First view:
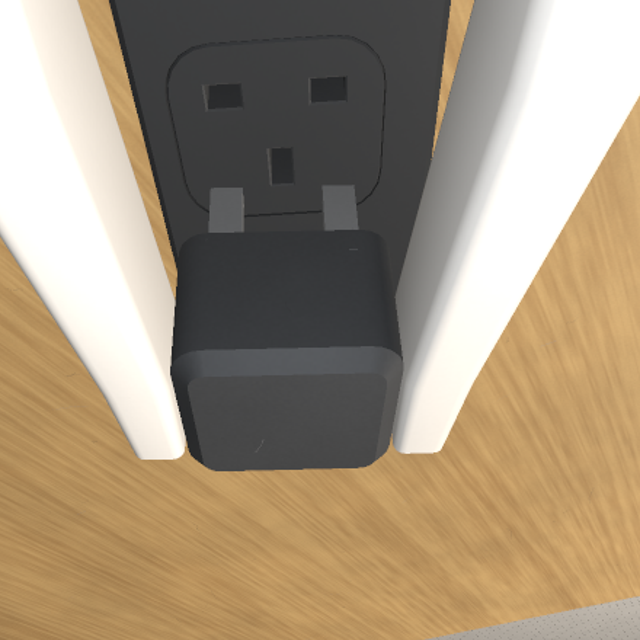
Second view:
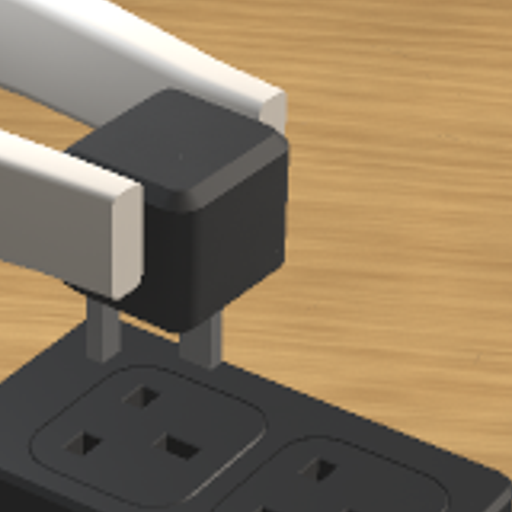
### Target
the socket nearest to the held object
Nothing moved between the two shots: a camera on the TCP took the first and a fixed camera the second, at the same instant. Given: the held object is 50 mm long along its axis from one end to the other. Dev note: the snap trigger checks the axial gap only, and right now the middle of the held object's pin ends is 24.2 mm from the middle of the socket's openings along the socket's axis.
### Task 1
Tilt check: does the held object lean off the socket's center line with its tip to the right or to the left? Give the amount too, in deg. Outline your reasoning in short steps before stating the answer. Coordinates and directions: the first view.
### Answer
Tip at (283, 232)
50 mm back along its center line: (288, 426)
If it were straight, that would be at (288, 426)
The difference has a component of 0.0 px to the right
At about 5.61 px/mm, that's 0.0 / 5.61 = 0.0 mm
Its tail end leans asin(0.0 / 50) = 0° that way
So: 0 degrees
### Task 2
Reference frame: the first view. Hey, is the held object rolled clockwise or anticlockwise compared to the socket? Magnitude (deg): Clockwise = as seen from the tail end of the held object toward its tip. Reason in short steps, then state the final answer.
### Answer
Across its tip, its midline runs from (216, 234) to (350, 231)
Matched to the socket, that would run from (217, 236) to (350, 228)
So it's rolled about 3° clockwise
So: 3 degrees clockwise
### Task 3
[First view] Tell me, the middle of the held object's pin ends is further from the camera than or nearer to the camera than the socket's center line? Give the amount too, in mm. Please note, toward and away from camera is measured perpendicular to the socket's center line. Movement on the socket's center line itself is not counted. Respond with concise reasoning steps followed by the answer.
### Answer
The first view: tip at (283, 232), socket at (278, 136)
The second view: tip at (171, 348), socket at (148, 434)
Let g be the gap along the axis, d the offset away from the first view's camera, and s the offset to the right in the first view
s ≈ 0.5 mm
In the first view it looks 18.0 mm out along the axis: 0.55 g + 0.83 d = 18.0
In the second view it looks 18.0 mm out along the axis: 0.82 g - 0.35 d + 0.46 s = 18.0
Solving: g = 24.1 mm, d = 5.7 mm
So: 5.7 mm further
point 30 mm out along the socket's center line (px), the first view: (281, 230)
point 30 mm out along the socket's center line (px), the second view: (149, 317)
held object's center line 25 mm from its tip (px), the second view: (173, 246)
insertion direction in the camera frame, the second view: [-0.06, 0.78, 0.62]
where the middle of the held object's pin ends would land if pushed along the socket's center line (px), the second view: (170, 442)
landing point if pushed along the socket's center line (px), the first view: (281, 159)
